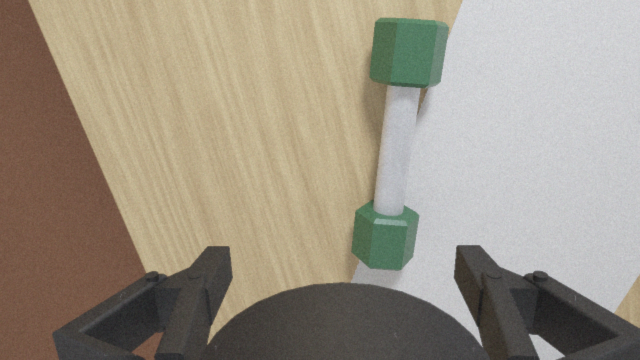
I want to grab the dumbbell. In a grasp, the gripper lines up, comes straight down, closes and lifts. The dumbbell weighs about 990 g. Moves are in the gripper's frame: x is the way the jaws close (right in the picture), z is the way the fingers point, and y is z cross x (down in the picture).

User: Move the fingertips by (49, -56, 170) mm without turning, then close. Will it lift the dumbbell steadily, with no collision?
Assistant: No.

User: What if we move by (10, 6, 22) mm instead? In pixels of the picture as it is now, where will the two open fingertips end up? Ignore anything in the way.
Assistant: (265, 249) and (464, 248)

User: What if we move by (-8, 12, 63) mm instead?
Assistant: (247, 224) and (409, 223)

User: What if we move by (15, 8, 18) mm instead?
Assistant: (274, 257) and (476, 257)

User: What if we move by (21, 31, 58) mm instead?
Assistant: (299, 258) and (462, 257)
